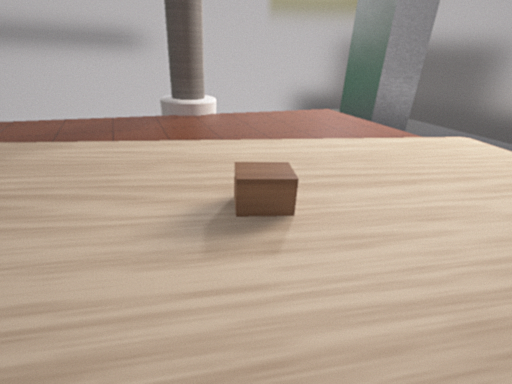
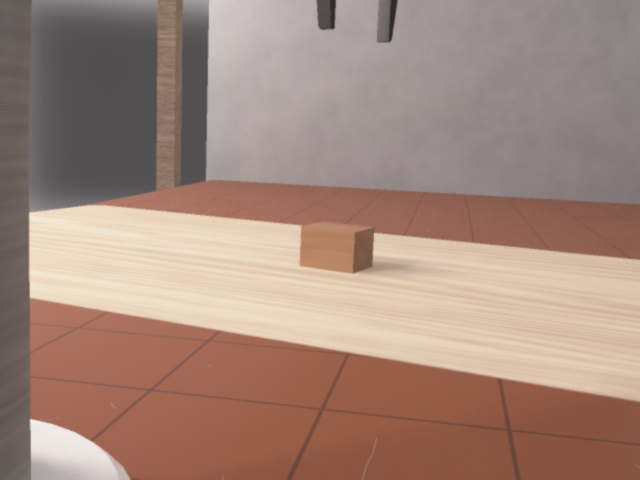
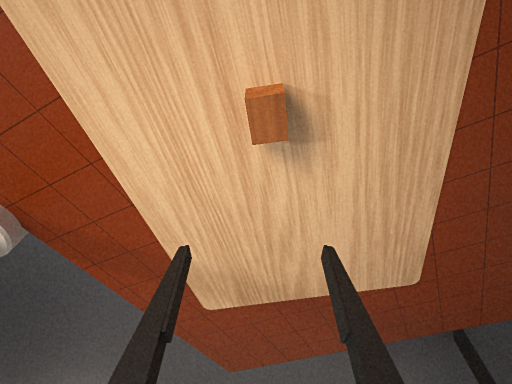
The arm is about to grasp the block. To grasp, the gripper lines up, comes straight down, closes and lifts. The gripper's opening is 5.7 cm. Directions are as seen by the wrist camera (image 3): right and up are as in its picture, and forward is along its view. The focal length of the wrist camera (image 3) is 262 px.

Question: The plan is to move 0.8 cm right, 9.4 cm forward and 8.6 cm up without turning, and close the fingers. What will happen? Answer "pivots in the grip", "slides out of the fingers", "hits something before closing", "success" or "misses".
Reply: success
